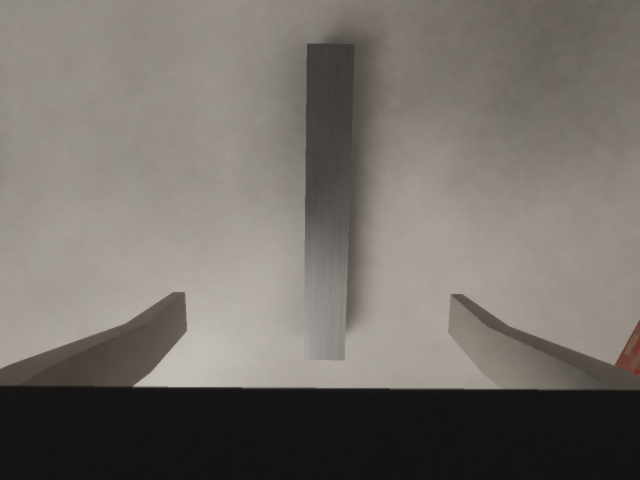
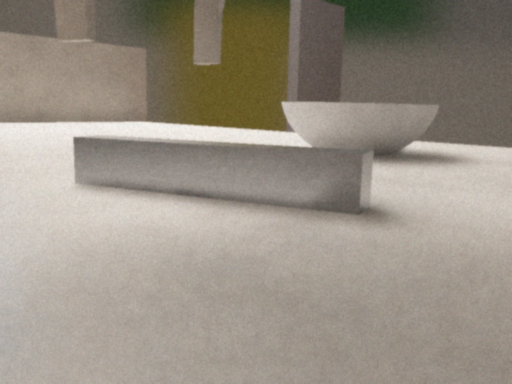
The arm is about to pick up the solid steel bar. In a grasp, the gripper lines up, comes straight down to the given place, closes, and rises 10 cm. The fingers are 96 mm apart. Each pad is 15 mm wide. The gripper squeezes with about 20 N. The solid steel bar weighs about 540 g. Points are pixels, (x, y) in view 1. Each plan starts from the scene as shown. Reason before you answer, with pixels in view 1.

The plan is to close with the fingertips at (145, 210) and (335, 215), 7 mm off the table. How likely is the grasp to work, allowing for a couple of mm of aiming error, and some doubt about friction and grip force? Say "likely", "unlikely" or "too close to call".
Way in: a finger hits the solid steel bar at (347, 203).
Answer: unlikely

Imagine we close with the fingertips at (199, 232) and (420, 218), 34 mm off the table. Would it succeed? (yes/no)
Way in: clear.
Between the pads: nothing. They close 10 mm short of it.
Answer: no

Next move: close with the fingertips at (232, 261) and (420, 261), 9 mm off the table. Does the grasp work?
Way in: clear.
The fingers overlap it by 14 mm from their tips.
Width at the pads: 19 mm
Once gripped, the pads press on it head-on.
Weight: about 540 g
Center of mass: (326, 211), 26 mm horizontally from the middle of where it's gripped
The pads can hold that.
Answer: Yes.

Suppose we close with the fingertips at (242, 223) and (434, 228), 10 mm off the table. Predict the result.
Way in: clear.
The fingers overlap it by 14 mm from their tips.
Width at the pads: 20 mm
Once gripped, the pads press on it head-on.
Weight: about 540 g
Center of mass: (326, 211), 8 mm horizontally from the middle of where it's gripped
The pads can hold that.
Answer: It's held firmly, and lifts cleanly.

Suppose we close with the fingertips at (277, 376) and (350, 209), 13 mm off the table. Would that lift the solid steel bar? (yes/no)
Way in: a finger hits the solid steel bar at (340, 196).
Answer: no
